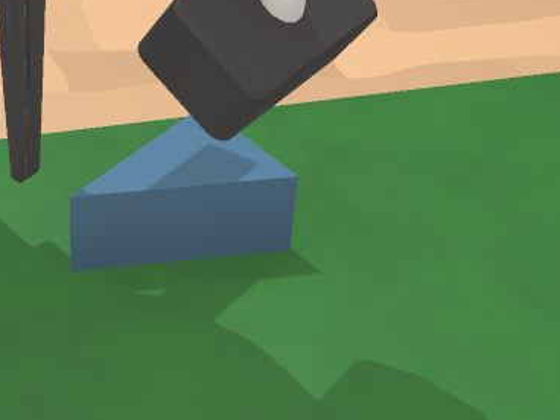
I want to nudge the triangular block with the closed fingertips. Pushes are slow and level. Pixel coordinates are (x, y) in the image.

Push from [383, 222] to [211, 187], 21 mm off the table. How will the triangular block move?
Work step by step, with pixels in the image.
In the image, it goes mostly left.
The center of mass is at [189, 194]. Projected to the push's height, it's at [190, 182].
The push's line passes through the center of mass.
Pushing left, through the center of mass, slides it with almost no turn.
Answer: It slides along with almost no turn.
